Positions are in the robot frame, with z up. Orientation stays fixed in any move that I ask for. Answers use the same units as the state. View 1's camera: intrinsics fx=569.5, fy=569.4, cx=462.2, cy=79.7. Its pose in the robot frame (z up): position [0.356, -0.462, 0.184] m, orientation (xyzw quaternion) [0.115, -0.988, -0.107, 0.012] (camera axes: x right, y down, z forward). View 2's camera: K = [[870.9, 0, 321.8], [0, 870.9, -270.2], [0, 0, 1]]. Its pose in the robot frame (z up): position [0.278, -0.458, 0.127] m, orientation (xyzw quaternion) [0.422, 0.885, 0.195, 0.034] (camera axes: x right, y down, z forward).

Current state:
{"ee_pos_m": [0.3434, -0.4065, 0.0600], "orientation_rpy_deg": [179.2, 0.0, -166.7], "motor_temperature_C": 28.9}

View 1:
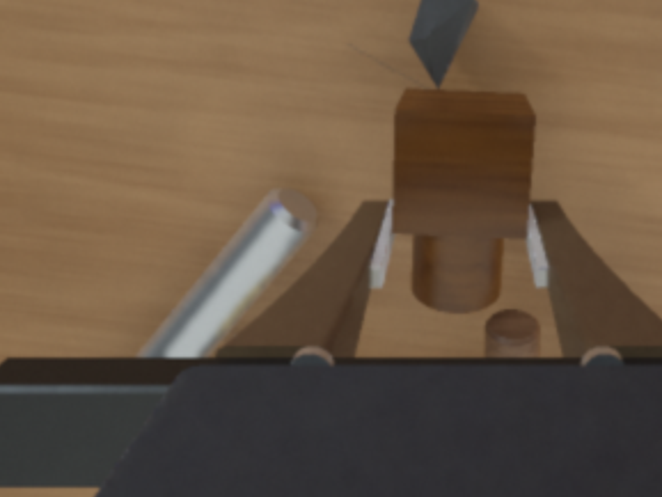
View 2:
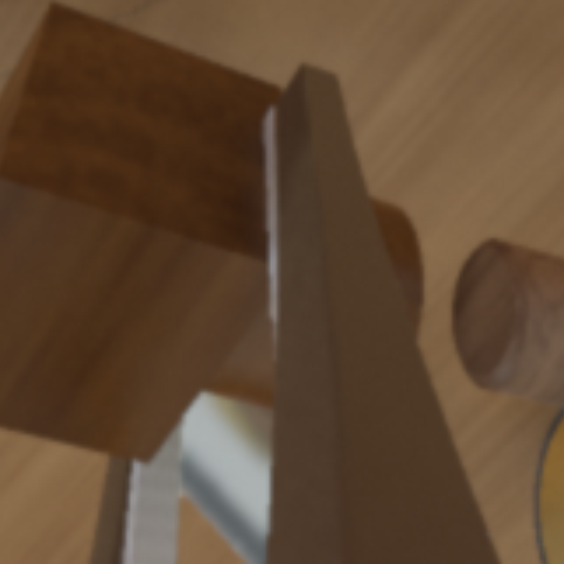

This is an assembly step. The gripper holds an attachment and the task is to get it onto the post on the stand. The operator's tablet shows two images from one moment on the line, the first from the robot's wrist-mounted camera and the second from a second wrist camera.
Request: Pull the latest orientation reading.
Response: [179.2, 0.0, -166.7]
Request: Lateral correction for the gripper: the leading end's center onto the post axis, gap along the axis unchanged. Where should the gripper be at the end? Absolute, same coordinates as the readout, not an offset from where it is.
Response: [0.3312, -0.4094, 0.0672]
